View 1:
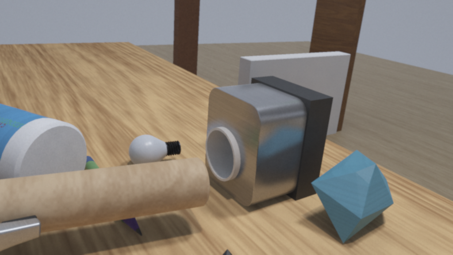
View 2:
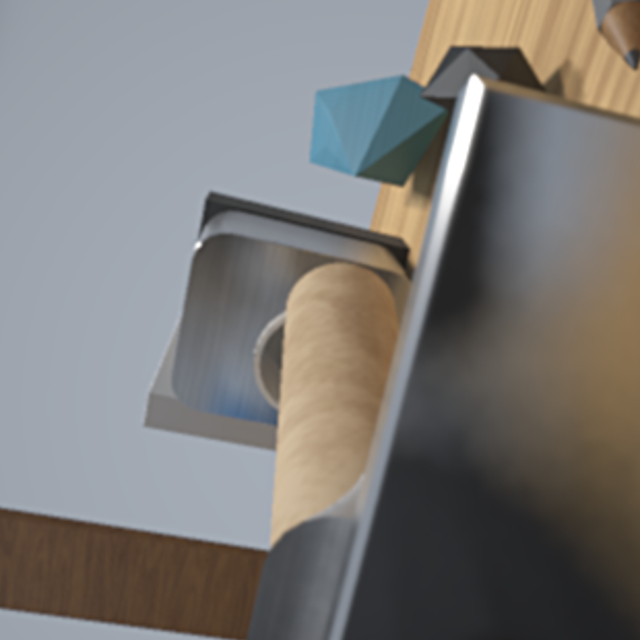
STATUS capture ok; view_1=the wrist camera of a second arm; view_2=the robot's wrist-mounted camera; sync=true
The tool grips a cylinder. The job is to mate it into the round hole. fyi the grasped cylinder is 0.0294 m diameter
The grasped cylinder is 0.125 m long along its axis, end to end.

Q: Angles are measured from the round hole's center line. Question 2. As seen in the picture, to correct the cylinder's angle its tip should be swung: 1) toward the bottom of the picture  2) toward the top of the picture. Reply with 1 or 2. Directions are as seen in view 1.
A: 2

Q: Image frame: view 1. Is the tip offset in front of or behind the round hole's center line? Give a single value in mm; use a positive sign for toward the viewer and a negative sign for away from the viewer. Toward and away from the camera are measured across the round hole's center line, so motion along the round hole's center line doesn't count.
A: 24

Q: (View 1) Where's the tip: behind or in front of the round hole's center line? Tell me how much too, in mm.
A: 24 mm in front

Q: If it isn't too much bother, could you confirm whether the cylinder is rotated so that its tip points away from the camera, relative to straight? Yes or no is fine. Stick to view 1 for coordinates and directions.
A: No
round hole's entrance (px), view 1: (219, 154)
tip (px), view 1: (202, 181)
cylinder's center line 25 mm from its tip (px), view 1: (161, 186)
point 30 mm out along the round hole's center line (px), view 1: (181, 162)
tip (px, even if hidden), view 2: (340, 310)
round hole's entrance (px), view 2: (313, 366)
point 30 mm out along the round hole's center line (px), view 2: (317, 402)
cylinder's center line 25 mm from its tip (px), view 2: (343, 357)
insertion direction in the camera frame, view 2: [-0.10, -0.39, 0.92]
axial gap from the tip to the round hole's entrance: 30 mm
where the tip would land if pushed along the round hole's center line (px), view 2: (333, 282)
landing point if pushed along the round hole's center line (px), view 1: (243, 170)

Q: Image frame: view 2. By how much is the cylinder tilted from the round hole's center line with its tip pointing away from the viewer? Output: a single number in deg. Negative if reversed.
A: -11

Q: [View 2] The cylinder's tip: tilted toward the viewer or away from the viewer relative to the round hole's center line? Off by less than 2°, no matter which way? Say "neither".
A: toward

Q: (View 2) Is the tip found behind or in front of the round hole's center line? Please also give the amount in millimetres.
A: 26 mm in front

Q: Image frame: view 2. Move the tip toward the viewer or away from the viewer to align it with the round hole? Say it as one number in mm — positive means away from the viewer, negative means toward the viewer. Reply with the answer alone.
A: 26
